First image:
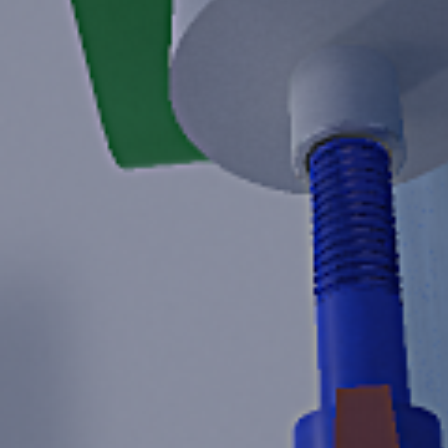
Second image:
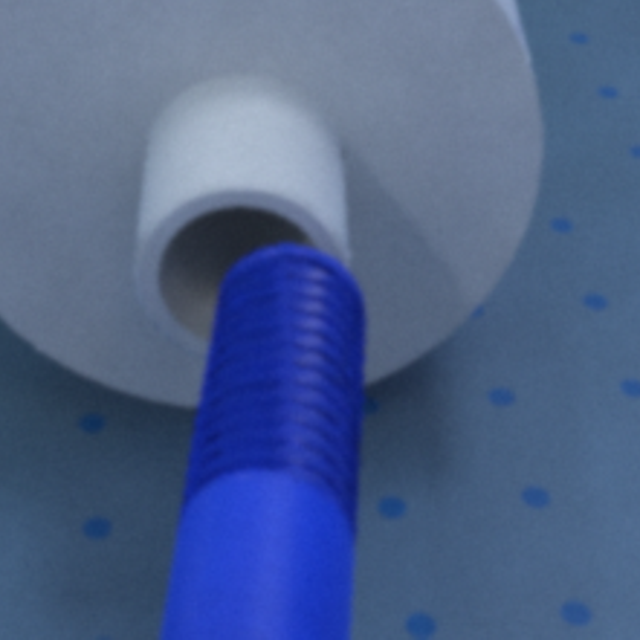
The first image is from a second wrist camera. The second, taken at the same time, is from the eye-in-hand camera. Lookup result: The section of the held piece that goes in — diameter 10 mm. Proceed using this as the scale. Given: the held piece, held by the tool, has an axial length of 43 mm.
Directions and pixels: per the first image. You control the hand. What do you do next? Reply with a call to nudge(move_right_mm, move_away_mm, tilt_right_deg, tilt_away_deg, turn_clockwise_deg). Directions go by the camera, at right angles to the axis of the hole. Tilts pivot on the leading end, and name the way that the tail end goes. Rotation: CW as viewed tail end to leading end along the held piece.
nudge(-0.1, 3.3, 0, -5, 0)
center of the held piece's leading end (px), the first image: (349, 159)
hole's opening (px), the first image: (348, 161)
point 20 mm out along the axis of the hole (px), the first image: (358, 293)
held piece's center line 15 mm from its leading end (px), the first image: (356, 266)
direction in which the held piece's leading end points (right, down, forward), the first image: [0.01, -0.87, 0.49]
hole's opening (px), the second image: (241, 277)
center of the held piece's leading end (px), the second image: (291, 306)
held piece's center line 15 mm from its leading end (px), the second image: (273, 472)
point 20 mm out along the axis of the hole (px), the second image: (236, 502)
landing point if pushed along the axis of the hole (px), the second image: (291, 280)
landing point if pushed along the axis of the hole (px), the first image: (348, 143)
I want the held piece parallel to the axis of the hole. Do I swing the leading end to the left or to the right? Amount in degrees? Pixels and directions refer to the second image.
left, 5°
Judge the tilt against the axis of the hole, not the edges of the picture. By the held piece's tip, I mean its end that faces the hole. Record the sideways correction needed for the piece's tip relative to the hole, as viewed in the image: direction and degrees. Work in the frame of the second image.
Left, 5°
